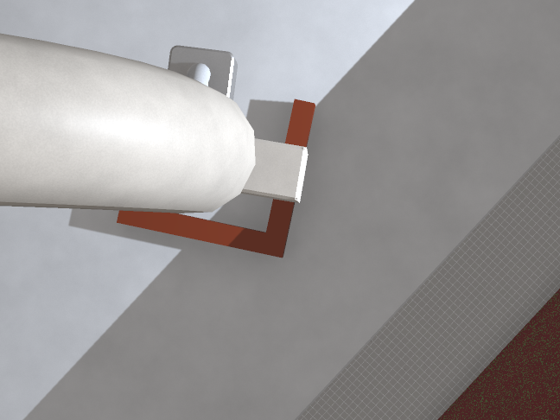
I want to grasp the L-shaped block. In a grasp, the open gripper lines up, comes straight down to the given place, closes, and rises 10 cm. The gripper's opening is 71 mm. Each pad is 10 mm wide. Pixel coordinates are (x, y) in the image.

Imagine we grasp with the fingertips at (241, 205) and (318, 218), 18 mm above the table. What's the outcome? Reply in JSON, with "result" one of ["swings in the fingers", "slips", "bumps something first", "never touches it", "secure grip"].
{"result": "secure grip"}
